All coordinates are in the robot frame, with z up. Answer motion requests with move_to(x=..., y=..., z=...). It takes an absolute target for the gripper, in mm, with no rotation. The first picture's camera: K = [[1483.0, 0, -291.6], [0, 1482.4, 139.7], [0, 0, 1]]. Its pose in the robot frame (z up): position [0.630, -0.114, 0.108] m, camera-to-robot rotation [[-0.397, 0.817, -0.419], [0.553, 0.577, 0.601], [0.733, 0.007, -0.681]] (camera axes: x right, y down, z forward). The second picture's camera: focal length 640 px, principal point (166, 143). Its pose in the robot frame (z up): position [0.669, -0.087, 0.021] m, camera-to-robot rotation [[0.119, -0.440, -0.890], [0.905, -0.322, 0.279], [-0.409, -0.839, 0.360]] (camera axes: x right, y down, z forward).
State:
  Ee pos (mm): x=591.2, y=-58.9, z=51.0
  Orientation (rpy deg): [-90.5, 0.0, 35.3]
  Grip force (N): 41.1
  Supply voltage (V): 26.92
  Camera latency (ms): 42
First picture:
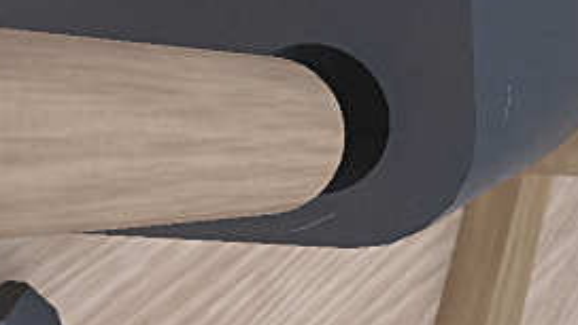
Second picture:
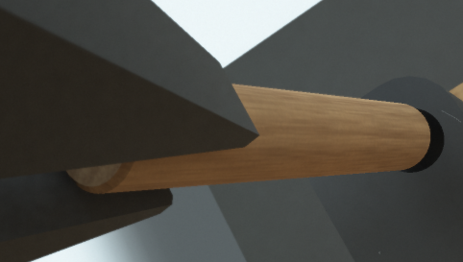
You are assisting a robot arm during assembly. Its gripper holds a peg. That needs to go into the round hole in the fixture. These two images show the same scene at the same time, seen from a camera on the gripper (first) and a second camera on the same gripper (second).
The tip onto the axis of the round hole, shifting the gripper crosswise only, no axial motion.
move_to(x=591.2, y=-58.9, z=51.1)
